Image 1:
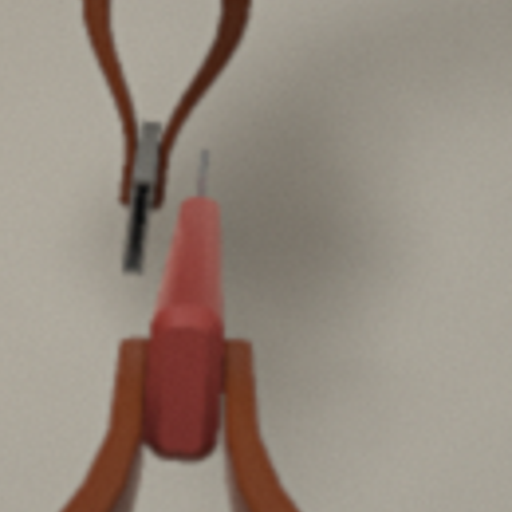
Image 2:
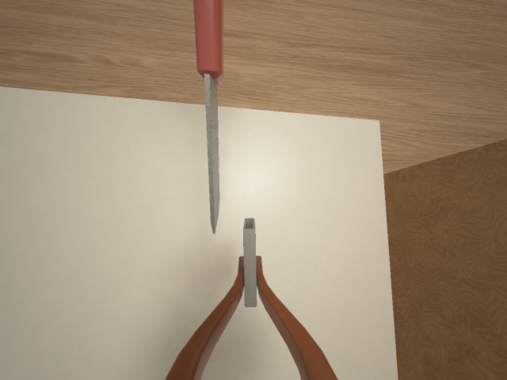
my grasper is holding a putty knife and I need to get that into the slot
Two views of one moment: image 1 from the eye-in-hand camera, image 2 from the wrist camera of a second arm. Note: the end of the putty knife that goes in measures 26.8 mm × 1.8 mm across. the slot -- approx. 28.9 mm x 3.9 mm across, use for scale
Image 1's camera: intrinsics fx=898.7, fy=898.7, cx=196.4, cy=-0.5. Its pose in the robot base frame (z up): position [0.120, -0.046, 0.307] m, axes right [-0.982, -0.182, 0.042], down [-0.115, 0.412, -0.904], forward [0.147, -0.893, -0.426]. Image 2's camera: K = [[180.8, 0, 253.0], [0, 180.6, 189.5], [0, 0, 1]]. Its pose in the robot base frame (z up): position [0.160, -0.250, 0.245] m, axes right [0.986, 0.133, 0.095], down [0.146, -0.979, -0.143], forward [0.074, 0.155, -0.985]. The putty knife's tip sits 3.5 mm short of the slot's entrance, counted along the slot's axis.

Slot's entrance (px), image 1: [137, 227]
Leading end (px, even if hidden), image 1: [203, 193]
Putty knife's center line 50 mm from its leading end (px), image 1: [200, 225]
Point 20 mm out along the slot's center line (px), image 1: [132, 264]
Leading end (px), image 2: [216, 223]
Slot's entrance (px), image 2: [249, 222]
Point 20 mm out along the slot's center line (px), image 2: [248, 190]
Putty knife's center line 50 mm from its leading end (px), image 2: [213, 123]
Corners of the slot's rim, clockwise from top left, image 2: [246, 218], [252, 218], [252, 228], [245, 228]
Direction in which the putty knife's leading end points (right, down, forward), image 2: [-0.05, 0.93, 0.35]
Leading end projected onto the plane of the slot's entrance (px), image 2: [216, 229]
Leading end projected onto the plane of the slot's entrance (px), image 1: [203, 188]
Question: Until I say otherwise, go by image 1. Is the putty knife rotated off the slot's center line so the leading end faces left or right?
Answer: Right
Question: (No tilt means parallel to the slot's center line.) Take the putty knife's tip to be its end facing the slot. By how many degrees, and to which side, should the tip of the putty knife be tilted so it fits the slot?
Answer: 2° to the left
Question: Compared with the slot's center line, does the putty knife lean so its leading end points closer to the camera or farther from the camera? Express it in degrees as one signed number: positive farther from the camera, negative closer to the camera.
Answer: 19
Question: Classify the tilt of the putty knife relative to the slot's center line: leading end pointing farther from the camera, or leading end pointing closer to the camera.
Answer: Farther
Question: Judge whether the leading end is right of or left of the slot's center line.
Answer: Right
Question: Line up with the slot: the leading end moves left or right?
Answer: Left
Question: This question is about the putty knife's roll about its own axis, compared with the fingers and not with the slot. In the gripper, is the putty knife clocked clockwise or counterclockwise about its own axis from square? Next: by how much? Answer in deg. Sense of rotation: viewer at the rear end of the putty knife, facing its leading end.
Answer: Clockwise, 3°
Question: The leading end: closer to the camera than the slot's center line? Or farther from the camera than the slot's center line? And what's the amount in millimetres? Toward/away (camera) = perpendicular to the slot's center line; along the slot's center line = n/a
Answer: Closer, 14 mm
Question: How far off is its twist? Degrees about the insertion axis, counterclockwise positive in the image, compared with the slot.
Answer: +4
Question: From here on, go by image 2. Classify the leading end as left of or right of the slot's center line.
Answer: Left
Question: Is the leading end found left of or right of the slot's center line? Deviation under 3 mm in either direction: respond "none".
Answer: Left
